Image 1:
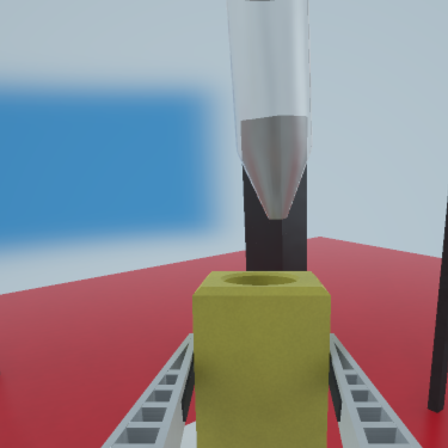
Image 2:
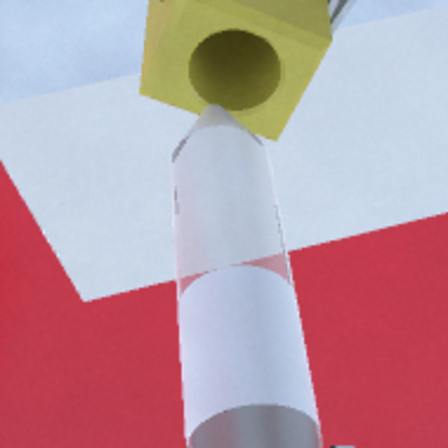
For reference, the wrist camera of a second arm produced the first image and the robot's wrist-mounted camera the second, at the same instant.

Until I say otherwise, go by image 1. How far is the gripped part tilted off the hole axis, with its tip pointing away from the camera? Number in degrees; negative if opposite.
5

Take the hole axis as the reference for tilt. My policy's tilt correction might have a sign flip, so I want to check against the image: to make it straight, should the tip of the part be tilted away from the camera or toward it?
The tip should be tilted toward the camera.
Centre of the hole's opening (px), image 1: [260, 278]
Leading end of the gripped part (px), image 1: [277, 218]
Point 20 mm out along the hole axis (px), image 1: [260, 211]
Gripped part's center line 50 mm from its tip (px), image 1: [268, 30]
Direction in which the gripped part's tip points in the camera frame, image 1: [0.06, 0.96, 0.27]
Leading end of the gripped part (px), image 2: [214, 115]
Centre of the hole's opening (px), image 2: [234, 74]
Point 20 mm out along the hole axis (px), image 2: [235, 127]
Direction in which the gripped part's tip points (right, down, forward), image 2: [-0.12, -0.78, 0.62]
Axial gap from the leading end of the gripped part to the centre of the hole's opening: 18.1 mm
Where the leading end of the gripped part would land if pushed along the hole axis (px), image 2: [214, 67]
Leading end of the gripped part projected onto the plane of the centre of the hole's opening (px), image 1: [277, 278]

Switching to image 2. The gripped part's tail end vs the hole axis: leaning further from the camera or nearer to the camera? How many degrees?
Nearer, 3 degrees

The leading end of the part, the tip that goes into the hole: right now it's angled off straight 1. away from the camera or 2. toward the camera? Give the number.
1

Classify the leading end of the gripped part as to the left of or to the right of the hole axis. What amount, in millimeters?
Left, 4.8 mm

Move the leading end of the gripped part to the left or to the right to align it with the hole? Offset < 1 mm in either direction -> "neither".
Right
